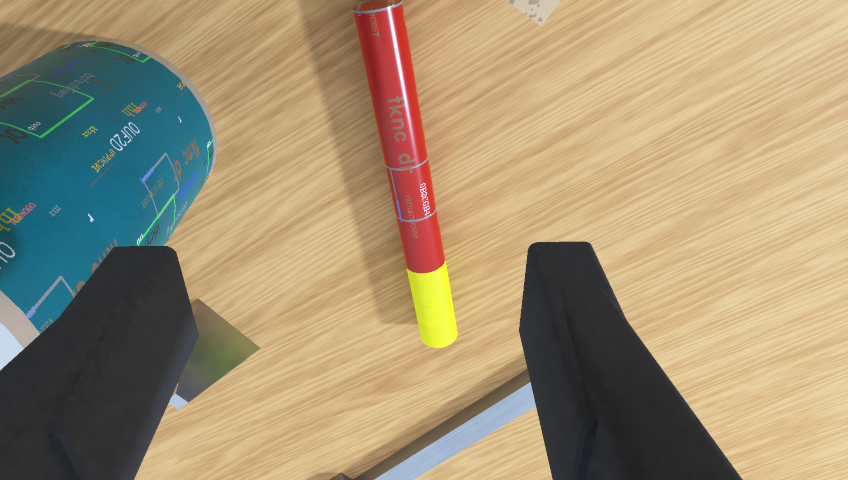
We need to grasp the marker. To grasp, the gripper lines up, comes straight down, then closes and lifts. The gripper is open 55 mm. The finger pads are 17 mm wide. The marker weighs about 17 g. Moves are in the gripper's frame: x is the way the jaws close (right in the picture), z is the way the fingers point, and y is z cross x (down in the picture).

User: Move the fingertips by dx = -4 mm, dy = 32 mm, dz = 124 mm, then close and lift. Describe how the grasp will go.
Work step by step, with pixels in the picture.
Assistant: Open fingertips: (302, 156) and (451, 155)
Their height above the table: 4 mm
Way in: clear.
The fingers overlap it by 12 mm from their tips.
Width at the pads: 19 mm
Once gripped, the pads press on it head-on.
Weight: about 17 g
Center of mass: (413, 198), 16 mm horizontally from the middle of where it's gripped
The pads can hold that.
Answer: It's held firmly, and lifts cleanly.

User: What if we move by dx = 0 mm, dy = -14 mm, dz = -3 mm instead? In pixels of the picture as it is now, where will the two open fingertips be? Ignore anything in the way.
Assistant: (161, 228) and (534, 225)

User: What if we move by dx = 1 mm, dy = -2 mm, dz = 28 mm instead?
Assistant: (232, 200) and (505, 197)

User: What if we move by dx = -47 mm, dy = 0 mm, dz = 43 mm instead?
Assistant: (39, 177) and (283, 175)
